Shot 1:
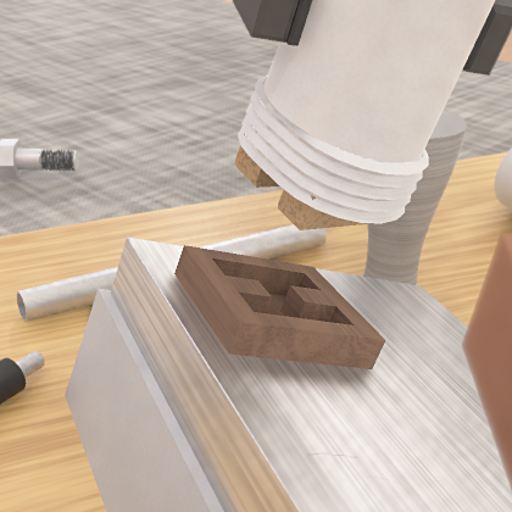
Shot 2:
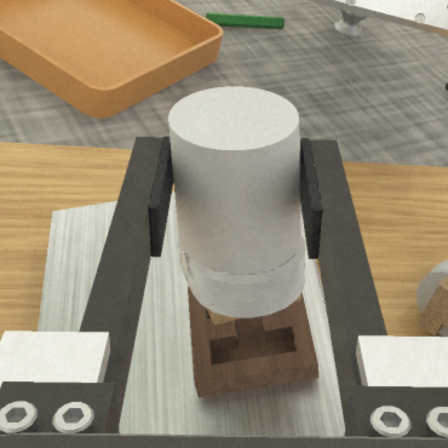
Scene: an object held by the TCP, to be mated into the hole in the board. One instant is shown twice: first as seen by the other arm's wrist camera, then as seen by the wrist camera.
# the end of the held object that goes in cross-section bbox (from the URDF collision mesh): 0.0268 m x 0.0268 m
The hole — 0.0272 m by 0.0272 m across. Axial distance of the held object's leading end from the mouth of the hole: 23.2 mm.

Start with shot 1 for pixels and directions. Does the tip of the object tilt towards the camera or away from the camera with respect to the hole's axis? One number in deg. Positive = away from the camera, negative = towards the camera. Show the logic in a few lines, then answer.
If it were straight, the object would be seen about 77° from end-on
It's seen about 65° from end-on
Its rear end leans 77 - 65 = 12° towards the camera, so its tip points away from the camera
So: +12

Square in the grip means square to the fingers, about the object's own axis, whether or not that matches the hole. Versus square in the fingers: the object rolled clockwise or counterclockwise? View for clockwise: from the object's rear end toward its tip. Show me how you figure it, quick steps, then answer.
Across its tip, its midline runs from (279, 165) to (342, 226)
Square in the fingers, that would run from (295, 167) to (325, 225)
So it's rolled about 21° counterclockwise
So: Counterclockwise

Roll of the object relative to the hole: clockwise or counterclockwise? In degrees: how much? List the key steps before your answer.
Across its tip, its midline runs from (279, 165) to (342, 226)
Matched to the hole, that would run from (290, 166) to (330, 226)
So it's rolled about 15° counterclockwise
So: 15° counterclockwise

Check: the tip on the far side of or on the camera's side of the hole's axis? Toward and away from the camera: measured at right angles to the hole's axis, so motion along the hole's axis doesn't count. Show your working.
Shot 1: tip at (309, 195), hole at (281, 291)
Shot 2: tip at (242, 286), hole at (248, 322)
Let g be the gap along the axis, d the offset away from shot 1's camera, and s the offset to the right in shot 1
s ≈ -2.0 mm
In shot 1 it looks 22.9 mm out along the axis: 0.94 g + 0.34 d = 22.9
In shot 2 it looks 10.8 mm out along the axis: 0.6 g - 0.66 d + 0.45 s = 10.8
Solving: g = 23.2 mm, d = 3.3 mm
So: Far side

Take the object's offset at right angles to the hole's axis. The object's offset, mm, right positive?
-2.0 mm

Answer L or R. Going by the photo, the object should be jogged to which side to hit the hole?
R
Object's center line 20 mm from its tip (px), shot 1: (342, 116)
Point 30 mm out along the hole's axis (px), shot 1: (327, 173)
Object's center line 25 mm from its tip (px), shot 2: (238, 217)
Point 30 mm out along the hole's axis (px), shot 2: (238, 262)
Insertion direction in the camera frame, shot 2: [0.11, 0.74, 0.66]
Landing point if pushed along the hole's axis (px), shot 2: (250, 332)
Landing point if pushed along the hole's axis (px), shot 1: (275, 283)
